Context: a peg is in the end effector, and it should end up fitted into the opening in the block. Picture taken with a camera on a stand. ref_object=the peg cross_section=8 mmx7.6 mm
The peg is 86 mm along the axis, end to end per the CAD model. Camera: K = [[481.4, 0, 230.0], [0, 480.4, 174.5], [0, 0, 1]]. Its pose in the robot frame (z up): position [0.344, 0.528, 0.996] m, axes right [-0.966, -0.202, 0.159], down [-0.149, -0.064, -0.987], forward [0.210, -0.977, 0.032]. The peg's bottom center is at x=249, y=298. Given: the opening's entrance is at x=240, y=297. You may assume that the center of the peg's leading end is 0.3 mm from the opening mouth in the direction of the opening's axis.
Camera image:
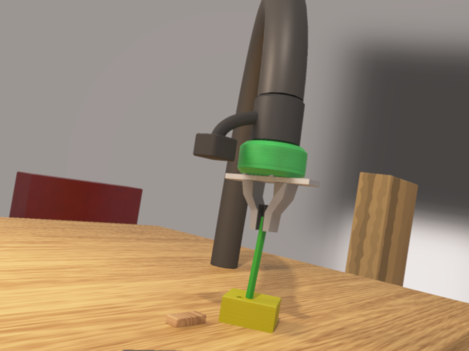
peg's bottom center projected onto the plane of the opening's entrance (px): x=249, y=298

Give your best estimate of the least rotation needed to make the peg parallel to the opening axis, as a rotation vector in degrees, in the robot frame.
[0, 2, 0]

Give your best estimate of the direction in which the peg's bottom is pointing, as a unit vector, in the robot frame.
[0.04, 0.00, -1.00]

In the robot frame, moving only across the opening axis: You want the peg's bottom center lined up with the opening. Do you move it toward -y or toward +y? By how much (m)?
Hard to tell from this view: probably between 0.0110 m -y and 0.0060 m +y. A closer look or another angle would help.

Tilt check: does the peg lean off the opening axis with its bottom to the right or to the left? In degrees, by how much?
left, 2 degrees

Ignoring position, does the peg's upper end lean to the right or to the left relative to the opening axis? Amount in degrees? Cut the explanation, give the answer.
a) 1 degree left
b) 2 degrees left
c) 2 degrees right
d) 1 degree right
c

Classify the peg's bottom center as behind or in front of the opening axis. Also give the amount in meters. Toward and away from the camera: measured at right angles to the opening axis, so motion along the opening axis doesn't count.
Hard to tell from this view: somewhere between 0.0080 m in front and 0.0120 m behind. A closer look or another angle would help.

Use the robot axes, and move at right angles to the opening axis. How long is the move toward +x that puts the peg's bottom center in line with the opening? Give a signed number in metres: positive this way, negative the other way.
0.0091

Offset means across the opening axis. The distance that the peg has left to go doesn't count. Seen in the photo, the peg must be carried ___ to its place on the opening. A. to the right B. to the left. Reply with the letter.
B

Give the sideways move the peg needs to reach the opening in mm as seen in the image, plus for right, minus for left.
-9.4 mm
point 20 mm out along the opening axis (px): x=243, y=278
